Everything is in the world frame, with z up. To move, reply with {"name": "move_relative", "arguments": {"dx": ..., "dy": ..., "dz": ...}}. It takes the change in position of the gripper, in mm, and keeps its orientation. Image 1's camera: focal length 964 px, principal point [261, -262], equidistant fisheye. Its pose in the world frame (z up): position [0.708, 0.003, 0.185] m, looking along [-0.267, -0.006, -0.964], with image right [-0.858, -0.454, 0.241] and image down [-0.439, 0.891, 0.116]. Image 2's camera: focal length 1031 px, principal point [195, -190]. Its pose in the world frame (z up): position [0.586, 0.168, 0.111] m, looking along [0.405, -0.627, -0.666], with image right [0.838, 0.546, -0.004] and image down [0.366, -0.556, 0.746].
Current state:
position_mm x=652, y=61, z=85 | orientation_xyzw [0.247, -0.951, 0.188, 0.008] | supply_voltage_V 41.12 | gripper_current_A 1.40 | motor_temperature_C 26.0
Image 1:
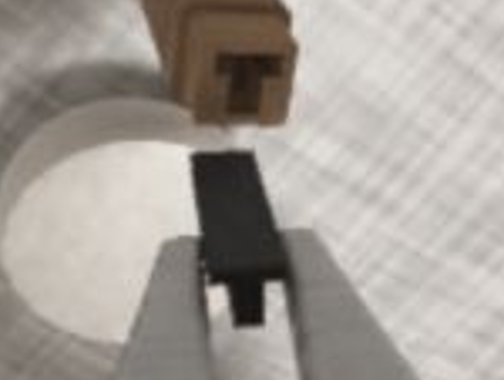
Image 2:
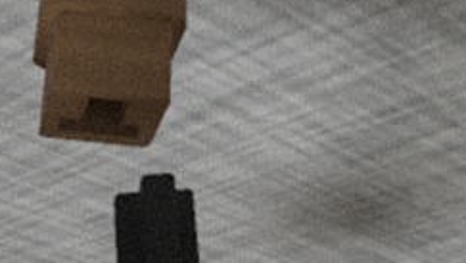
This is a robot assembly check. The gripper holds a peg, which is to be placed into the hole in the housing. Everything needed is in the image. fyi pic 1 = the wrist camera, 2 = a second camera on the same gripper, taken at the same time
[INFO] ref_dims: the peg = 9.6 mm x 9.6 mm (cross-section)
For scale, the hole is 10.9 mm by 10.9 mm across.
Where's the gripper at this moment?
x=652, y=61, z=85

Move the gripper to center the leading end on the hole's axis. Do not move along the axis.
{"name": "move_relative", "arguments": {"dx": -2, "dy": -11, "dz": 0}}

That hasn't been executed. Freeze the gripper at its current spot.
{"name": "move_relative", "arguments": {"dx": 0, "dy": 0, "dz": 0}}
